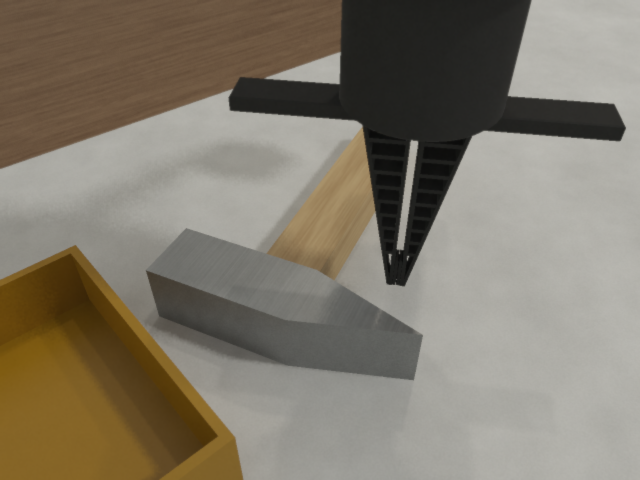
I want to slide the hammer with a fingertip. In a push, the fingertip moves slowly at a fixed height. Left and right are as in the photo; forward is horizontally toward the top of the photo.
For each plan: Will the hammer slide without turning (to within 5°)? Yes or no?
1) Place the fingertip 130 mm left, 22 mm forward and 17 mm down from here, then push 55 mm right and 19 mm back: Yes
